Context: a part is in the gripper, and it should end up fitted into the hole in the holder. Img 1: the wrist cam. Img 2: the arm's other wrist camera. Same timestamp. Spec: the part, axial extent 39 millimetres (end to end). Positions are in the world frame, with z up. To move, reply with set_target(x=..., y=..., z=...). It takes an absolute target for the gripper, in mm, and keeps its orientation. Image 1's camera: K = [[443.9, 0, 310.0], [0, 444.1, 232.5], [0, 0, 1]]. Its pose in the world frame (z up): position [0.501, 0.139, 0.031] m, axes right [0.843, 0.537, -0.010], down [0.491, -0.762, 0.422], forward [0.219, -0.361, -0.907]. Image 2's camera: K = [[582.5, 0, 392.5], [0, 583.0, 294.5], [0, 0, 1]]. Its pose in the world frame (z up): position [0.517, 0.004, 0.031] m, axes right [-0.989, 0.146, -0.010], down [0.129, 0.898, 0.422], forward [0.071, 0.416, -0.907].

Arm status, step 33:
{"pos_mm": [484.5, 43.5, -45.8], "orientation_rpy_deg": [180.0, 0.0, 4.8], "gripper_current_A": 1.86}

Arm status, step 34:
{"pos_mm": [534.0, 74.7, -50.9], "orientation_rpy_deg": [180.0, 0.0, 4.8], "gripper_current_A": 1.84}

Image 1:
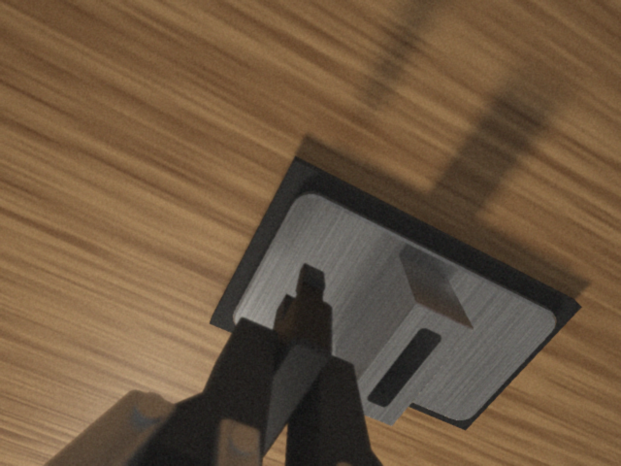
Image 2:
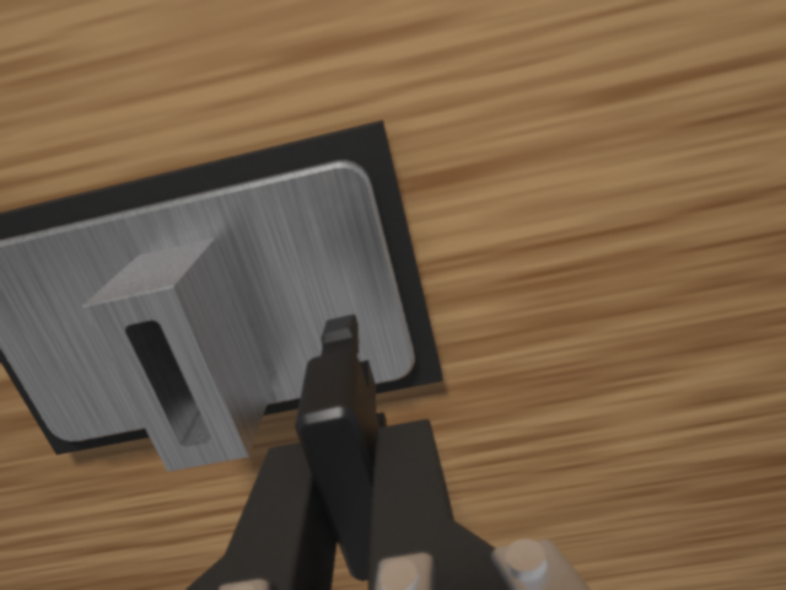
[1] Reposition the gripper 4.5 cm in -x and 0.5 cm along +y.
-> set_target(x=489.0, y=79.7, z=-50.9)
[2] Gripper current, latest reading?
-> 1.84 A
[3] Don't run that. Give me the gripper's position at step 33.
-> [484.5, 43.5, -45.8]
